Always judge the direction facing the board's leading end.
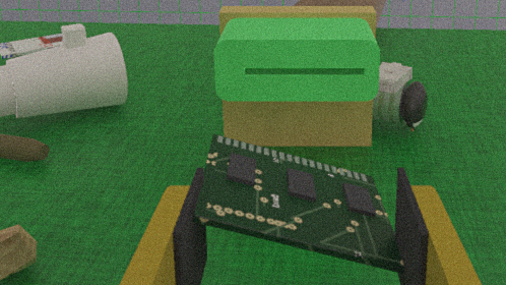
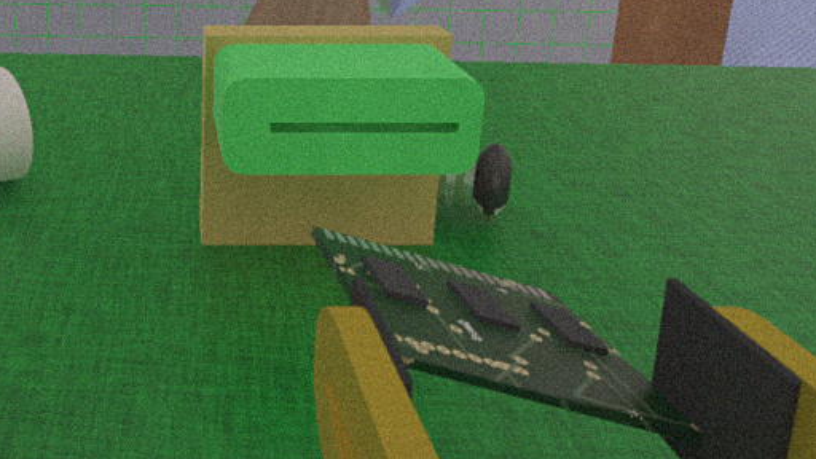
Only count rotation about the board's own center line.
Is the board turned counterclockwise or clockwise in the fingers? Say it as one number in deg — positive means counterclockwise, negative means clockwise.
18
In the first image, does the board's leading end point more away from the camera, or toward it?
Away
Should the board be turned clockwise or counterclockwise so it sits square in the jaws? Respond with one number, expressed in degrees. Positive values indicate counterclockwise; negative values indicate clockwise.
-18
